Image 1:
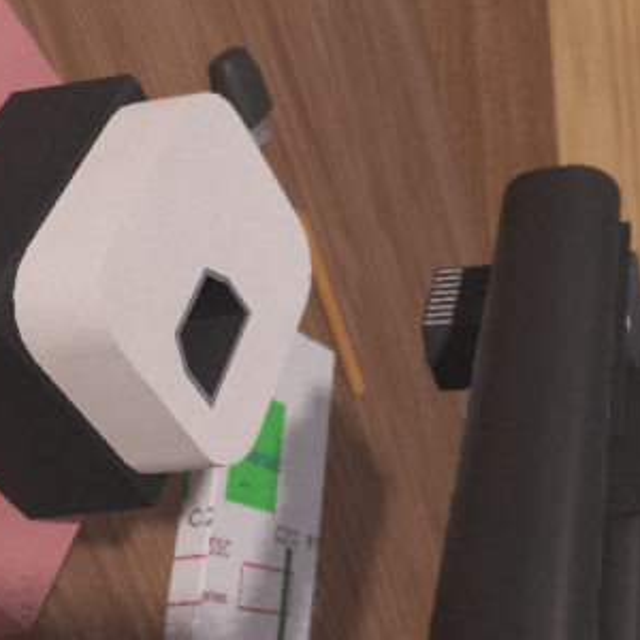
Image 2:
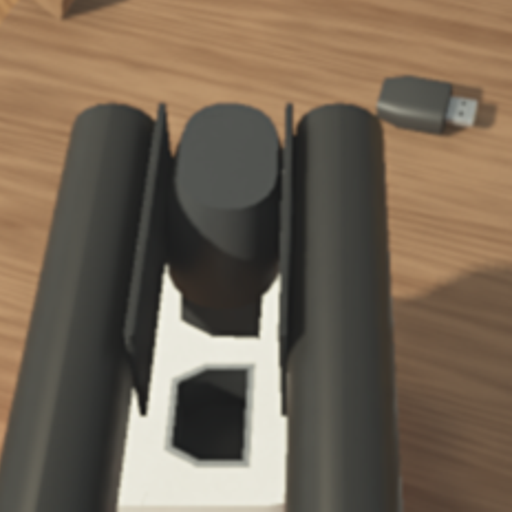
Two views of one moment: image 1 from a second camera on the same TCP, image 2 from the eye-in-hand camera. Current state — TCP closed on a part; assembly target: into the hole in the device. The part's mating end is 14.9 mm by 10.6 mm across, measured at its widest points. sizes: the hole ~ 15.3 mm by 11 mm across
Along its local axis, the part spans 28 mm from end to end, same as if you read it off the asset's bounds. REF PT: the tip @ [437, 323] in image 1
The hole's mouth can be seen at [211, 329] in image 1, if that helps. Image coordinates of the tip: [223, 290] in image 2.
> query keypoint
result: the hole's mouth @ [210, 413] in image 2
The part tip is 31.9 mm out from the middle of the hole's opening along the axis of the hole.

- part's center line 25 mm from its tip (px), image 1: [618, 310]
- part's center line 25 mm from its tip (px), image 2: [228, 167]
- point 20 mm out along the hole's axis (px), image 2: [201, 339]
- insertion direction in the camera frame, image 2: [0.00, 0.75, 0.66]
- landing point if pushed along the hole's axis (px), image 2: [234, 415]
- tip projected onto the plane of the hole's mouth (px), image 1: [223, 348]
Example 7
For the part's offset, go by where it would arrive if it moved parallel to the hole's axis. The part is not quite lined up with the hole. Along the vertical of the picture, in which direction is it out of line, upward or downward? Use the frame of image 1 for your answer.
Downward
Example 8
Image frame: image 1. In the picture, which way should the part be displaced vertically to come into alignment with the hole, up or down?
Up
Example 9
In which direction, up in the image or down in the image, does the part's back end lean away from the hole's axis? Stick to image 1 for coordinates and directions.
down
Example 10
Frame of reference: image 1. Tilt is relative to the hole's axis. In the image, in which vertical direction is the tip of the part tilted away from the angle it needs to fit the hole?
Up
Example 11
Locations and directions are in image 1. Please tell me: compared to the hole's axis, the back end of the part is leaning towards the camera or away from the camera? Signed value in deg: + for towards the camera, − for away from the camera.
-4
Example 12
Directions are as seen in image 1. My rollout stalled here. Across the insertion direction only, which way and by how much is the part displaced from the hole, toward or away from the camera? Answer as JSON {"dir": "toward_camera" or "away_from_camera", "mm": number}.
{"dir": "away_from_camera", "mm": 2.6}
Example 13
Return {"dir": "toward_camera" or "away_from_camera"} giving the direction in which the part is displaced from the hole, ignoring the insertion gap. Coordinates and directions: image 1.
{"dir": "away_from_camera"}
